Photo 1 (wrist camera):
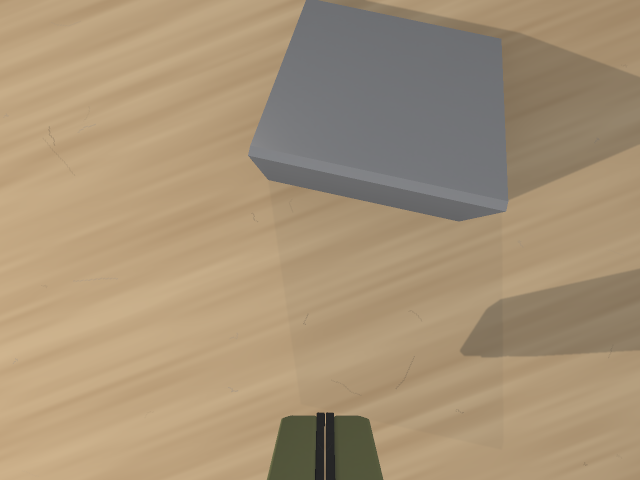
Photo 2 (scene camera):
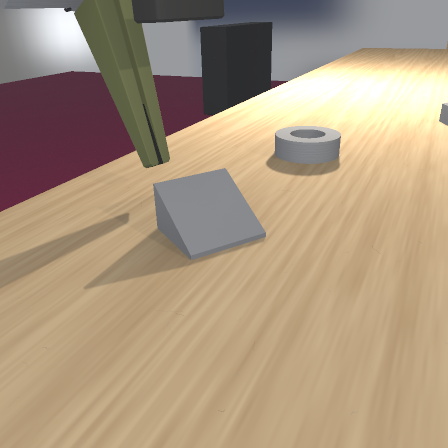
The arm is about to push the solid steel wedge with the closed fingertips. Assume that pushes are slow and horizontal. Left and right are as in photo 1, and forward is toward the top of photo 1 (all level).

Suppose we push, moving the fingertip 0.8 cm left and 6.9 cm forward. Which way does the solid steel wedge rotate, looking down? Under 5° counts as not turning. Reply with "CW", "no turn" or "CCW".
CW
